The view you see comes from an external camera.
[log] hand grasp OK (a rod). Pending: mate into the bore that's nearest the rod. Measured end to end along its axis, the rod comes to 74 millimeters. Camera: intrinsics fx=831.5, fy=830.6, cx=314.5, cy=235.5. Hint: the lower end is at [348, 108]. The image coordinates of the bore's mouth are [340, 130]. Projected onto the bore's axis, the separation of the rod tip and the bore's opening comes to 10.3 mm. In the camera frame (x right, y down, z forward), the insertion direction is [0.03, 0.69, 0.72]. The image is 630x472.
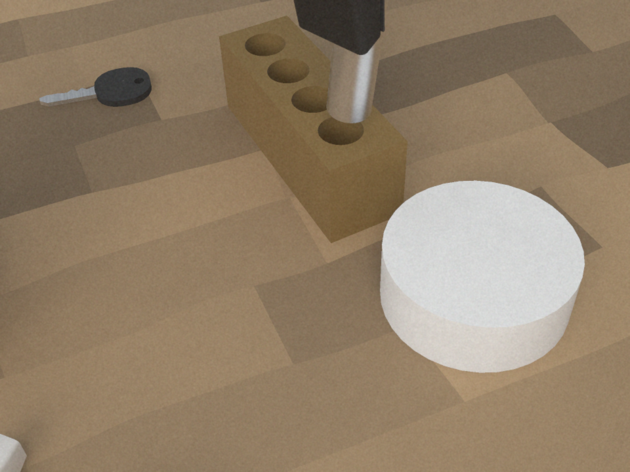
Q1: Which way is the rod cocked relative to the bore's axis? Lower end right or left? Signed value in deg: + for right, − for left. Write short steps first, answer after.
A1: Lower end at [348, 108]
10 mm back along its center line: [352, 82]
If it were straight, that would be at [348, 81]
The difference has a component of 3.2 px right
At about 3.3 px/mm, that's 3.2 / 3.3 = 1.0 mm
Its back end leans asin(1.0 / 10) = 6° that way, so its lower end points left
=> -6
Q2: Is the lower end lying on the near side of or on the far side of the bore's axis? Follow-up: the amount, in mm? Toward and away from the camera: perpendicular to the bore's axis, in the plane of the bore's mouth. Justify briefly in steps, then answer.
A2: Lower end at [348, 108], bore at [340, 130]
Gap along the axis ≈ 10.3 mm
Pushed straight in, it lands at [348, 133]
Its miss has a component of 3.5 px to the near side
Scale that way ≈ 1.97 px/mm
Offset = 3.5 / 1.97 = 1.8 mm
=> Near side, 1.8 mm
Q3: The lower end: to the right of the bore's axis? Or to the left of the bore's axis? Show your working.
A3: Lower end at [348, 108], bore at [340, 130]
Gap along the axis ≈ 10.3 mm
Pushed straight in, it lands at [348, 133]
Its miss has a component of 8.1 px right
Scale that way ≈ 3.11 px/mm
Offset = 8.1 / 3.11 = 2.6 mm
=> Right
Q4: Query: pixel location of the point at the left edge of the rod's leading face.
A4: [326, 106]
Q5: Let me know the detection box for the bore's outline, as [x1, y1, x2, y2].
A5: [317, 115, 363, 144]
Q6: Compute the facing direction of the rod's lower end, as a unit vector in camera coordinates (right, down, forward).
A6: [-0.07, 0.65, 0.75]
